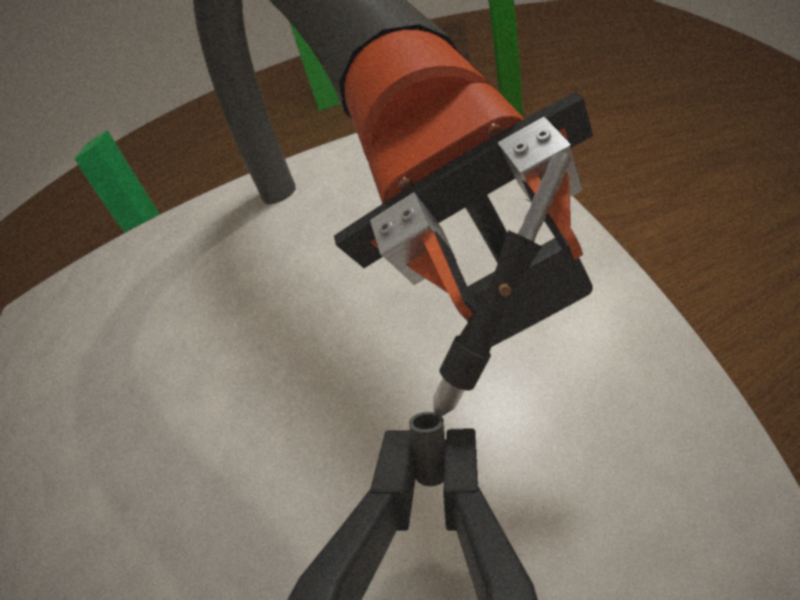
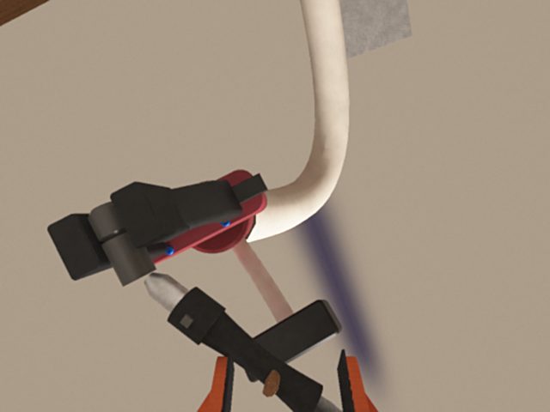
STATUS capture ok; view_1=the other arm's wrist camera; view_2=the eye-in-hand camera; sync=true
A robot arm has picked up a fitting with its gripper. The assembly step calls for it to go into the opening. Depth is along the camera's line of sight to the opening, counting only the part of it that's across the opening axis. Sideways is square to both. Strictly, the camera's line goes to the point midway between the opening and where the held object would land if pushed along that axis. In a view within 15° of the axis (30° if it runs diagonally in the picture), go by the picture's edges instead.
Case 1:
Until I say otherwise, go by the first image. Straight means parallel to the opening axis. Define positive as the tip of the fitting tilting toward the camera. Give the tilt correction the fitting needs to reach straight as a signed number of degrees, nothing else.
-5
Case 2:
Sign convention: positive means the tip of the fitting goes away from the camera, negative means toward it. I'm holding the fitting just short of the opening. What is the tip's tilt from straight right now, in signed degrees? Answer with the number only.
-5
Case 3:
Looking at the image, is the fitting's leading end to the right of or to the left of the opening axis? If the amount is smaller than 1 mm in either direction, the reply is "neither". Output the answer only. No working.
right
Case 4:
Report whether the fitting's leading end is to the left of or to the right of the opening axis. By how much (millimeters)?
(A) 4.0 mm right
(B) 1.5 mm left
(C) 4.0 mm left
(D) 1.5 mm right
A
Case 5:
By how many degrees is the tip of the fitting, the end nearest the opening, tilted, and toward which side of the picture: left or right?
29° to the left
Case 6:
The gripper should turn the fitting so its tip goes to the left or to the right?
So the tip goes to the right.
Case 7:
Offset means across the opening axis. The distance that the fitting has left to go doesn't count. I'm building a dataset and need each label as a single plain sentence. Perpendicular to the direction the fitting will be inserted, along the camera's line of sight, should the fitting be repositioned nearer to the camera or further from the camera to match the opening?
It should be repositioned nearer to the camera.
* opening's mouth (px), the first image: (426, 421)
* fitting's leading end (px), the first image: (439, 412)
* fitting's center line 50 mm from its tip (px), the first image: (514, 261)
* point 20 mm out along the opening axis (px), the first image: (420, 362)
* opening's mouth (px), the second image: (140, 277)
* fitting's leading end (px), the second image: (149, 277)
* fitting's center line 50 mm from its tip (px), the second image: (290, 385)
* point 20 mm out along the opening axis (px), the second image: (170, 337)
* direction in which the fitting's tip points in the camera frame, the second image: [-0.82, -0.57, 0.12]
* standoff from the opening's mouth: 1.1 mm
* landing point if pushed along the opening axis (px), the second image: (147, 274)
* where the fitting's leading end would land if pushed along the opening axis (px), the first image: (439, 415)
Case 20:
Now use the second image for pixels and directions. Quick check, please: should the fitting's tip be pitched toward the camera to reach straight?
Yes
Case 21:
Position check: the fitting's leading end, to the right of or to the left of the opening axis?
right
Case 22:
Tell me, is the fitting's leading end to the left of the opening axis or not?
no
